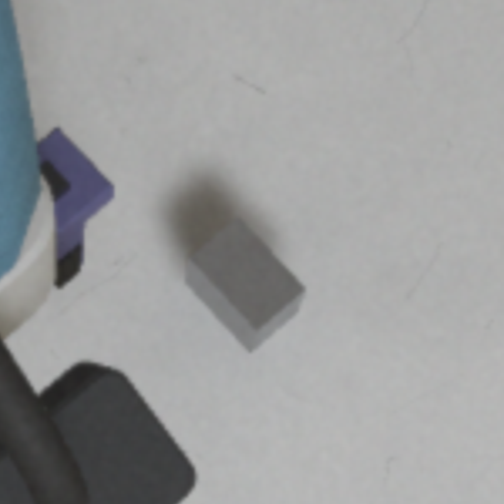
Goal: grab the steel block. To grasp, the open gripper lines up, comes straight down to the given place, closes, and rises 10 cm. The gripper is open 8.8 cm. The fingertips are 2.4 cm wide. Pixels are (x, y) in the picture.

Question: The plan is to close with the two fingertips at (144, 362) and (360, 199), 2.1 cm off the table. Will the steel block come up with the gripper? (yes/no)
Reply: yes
